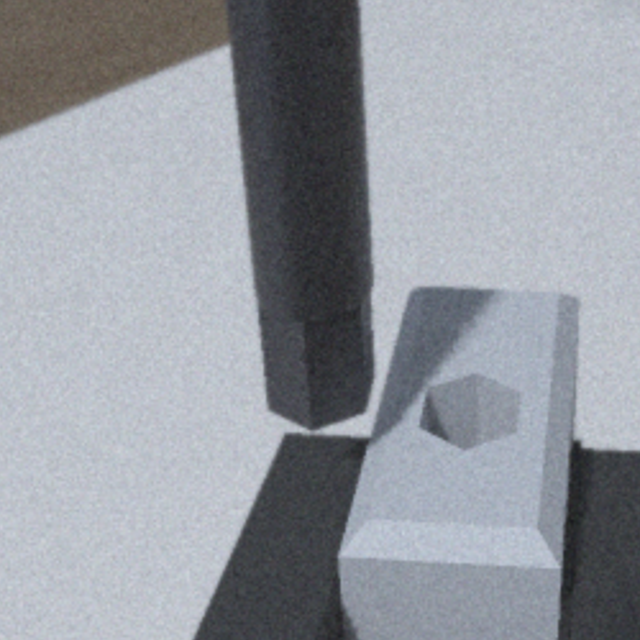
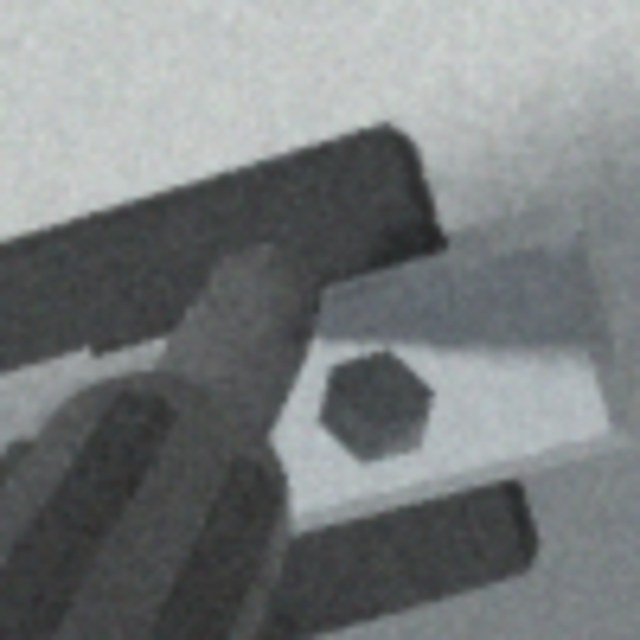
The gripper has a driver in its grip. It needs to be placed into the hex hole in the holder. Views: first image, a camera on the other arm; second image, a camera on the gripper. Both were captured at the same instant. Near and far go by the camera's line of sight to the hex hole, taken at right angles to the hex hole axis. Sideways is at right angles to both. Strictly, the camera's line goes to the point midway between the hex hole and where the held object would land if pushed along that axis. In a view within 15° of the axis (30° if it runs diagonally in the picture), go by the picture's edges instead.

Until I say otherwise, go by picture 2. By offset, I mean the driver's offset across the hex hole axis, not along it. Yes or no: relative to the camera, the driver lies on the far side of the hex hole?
No
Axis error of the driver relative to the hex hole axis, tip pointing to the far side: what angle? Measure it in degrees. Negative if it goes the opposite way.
0
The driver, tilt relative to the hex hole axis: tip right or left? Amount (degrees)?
0°
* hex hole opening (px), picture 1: [471, 409]
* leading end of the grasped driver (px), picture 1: [322, 397]
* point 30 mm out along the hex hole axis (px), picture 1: [467, 61]
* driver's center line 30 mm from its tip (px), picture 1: [295, 23]
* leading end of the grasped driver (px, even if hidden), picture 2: [269, 295]
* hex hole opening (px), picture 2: [375, 407]
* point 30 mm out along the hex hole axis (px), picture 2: [331, 536]
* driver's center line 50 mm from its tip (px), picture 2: [154, 508]
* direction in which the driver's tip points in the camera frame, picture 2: [0.17, -0.12, 0.98]
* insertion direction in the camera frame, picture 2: [0.17, -0.12, 0.98]
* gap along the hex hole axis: 4.1 mm
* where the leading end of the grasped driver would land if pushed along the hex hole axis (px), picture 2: [276, 281]
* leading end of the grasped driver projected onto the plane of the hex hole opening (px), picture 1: [326, 440]
